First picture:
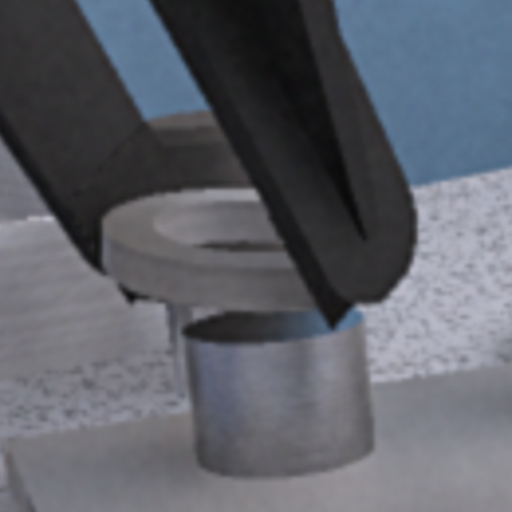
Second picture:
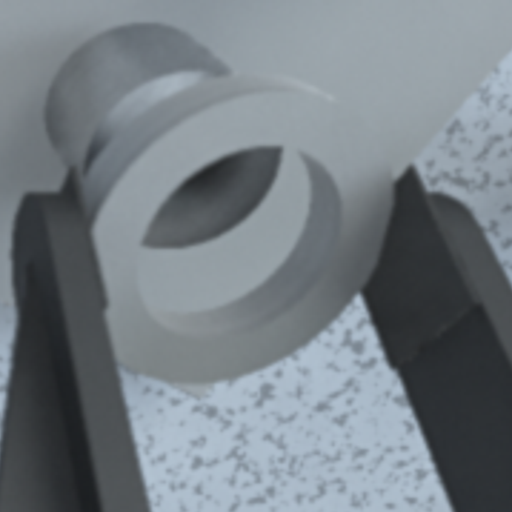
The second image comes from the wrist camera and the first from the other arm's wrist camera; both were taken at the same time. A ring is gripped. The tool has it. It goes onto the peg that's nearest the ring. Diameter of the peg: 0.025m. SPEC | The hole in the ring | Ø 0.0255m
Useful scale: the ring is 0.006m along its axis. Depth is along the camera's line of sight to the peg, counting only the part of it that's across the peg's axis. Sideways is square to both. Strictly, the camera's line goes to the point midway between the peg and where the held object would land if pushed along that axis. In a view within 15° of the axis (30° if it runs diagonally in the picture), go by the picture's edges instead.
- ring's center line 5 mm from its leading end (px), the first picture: [252, 229]
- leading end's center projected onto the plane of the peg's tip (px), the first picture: [258, 329]

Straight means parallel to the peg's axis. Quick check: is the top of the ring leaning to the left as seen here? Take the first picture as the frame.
No.

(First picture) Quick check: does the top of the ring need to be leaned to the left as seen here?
Yes.
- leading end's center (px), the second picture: [212, 222]
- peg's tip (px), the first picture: [273, 323]
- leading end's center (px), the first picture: [251, 267]
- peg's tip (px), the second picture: [182, 163]
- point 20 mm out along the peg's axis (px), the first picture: [258, 172]
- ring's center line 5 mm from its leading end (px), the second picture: [237, 243]

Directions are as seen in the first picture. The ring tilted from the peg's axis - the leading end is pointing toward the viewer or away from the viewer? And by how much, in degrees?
7 degrees away

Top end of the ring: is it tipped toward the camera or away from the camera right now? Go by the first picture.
toward
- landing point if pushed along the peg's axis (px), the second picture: [185, 189]
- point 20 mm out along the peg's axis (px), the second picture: [255, 246]

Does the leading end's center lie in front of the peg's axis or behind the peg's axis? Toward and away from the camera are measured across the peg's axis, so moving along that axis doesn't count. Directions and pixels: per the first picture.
in front

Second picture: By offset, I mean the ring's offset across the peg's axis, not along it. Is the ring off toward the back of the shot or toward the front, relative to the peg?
Toward the back

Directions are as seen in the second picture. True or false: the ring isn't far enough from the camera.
False
